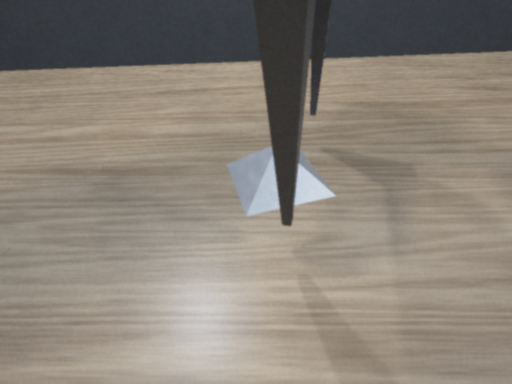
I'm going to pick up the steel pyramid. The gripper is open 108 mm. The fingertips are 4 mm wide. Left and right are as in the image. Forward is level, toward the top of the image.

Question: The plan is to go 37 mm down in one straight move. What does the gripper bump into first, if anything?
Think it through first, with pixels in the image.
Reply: Path of the gripper's tip: [303, 155] to [300, 203]
Height above the table: 24 mm to -13 mm
After 24 mm, a finger hits the table at [308, 143].
Answer: The table
